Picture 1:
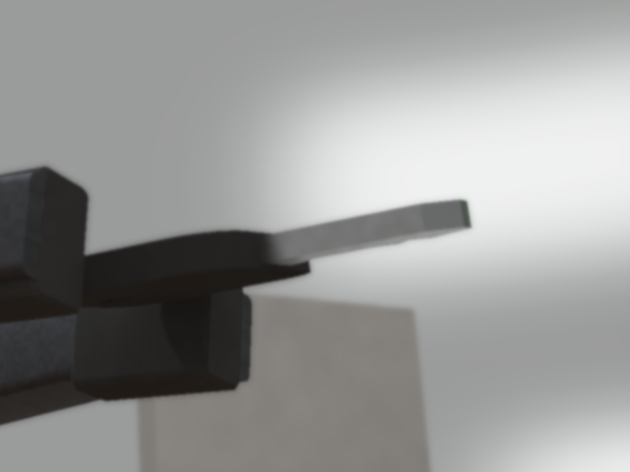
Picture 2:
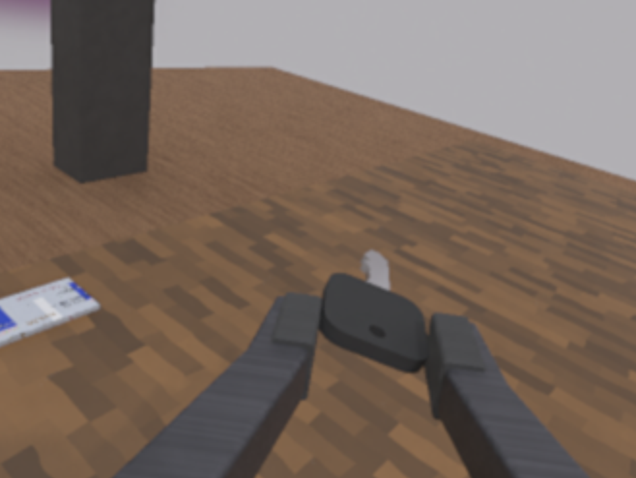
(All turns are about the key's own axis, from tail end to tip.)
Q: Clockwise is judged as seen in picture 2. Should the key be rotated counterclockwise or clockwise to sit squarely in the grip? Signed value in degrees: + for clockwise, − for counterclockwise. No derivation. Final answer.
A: -16
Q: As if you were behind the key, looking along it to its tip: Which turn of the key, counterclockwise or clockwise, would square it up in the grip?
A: counterclockwise
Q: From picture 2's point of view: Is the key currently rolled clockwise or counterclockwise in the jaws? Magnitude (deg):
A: 16° clockwise
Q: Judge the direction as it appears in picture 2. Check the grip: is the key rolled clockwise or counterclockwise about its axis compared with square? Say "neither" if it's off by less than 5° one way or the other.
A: clockwise
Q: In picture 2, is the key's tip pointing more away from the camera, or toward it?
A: away
